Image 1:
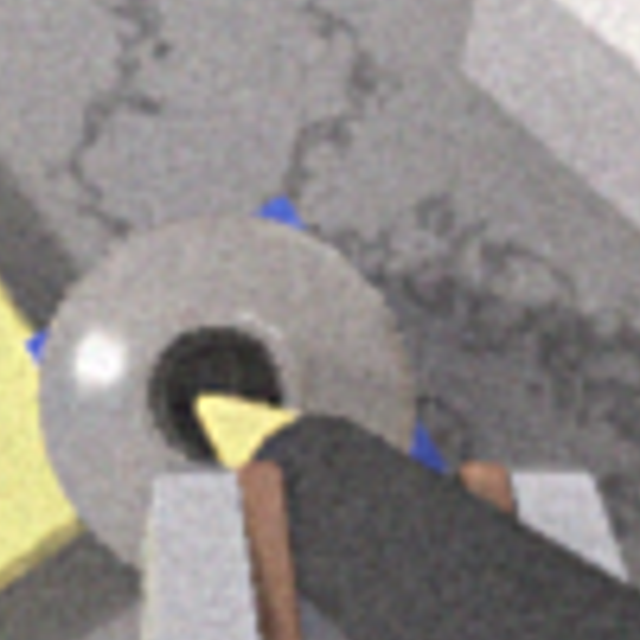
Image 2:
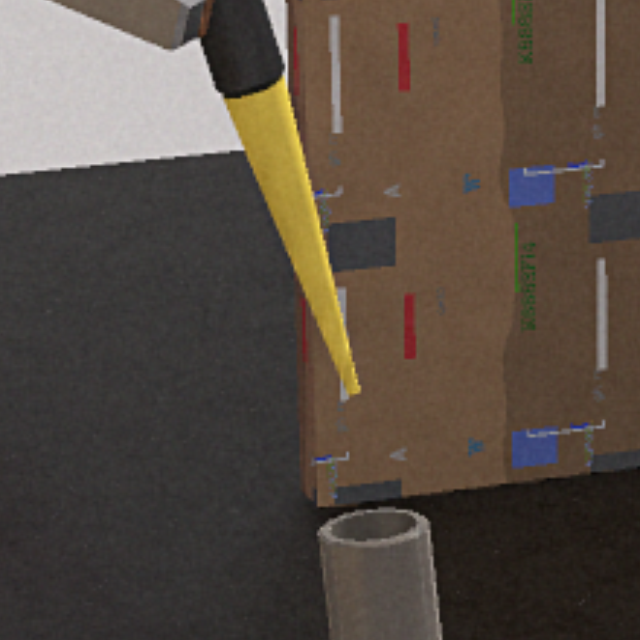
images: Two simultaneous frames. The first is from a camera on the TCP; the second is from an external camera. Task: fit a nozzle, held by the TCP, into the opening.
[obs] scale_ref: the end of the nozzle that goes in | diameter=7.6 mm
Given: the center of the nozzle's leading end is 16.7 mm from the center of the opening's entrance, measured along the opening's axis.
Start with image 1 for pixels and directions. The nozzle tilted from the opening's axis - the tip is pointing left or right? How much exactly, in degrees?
left, 9.0°

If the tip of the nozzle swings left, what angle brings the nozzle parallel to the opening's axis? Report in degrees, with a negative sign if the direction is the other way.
-9.0

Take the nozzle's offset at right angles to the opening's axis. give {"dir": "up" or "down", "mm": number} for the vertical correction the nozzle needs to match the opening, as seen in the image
{"dir": "up", "mm": 0.9}

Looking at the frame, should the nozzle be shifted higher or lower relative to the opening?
Higher

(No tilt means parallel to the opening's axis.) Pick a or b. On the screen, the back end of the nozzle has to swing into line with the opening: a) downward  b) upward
b

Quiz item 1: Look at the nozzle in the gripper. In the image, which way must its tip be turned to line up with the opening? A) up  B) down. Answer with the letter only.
B
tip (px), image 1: (209, 406)
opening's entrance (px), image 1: (216, 395)
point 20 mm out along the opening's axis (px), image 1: (212, 392)
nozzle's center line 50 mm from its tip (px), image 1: (357, 525)
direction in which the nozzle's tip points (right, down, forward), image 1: [0.00, 0.09, 1.00]
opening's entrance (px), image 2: (373, 525)
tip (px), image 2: (353, 392)
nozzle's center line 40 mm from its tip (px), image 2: (252, 83)
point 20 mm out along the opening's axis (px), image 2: (355, 367)
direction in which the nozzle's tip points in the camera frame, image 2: [0.32, 0.91, 0.27]
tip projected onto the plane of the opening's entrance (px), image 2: (368, 524)
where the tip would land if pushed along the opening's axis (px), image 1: (212, 407)
